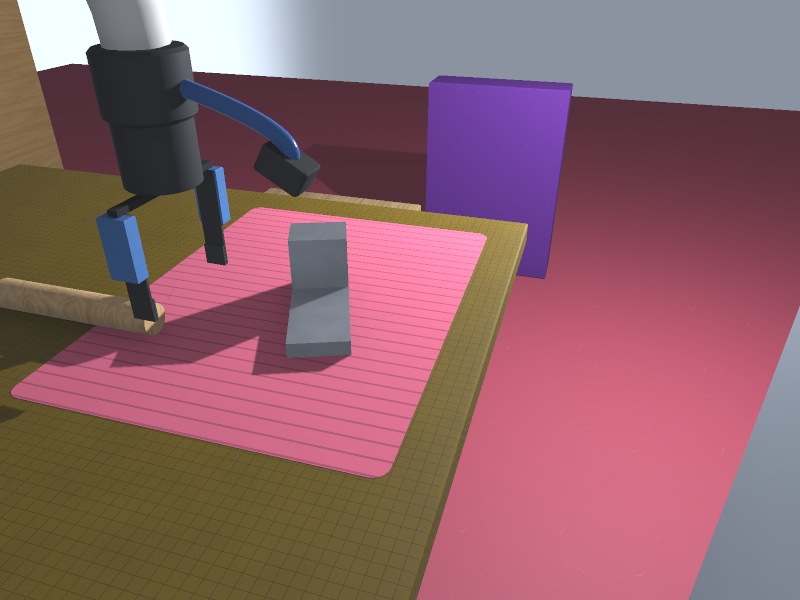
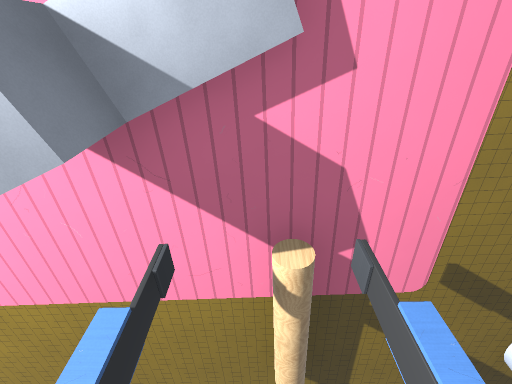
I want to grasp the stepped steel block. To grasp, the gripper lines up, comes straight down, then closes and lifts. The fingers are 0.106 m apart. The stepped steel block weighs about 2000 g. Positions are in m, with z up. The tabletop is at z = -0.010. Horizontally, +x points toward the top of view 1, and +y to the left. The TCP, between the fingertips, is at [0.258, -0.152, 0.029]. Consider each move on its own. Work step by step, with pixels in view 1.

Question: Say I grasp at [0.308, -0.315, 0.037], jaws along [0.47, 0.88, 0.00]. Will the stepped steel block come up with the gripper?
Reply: Open fingertips: [318, 247] and [410, 270]
Their height above the table: 0.047 m
Way in: a finger hits the stepped steel block at [311, 232].
Answer: No

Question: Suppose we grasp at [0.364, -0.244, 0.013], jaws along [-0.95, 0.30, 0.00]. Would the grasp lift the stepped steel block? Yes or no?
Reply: Open fingertips: [278, 276] and [320, 235]
Their height above the table: 0.023 m
Way in: clear.
The fingers overlap it by 0.044 m from their tips.
They only catch its edge, so the first finger pushes it aside.
Answer: No
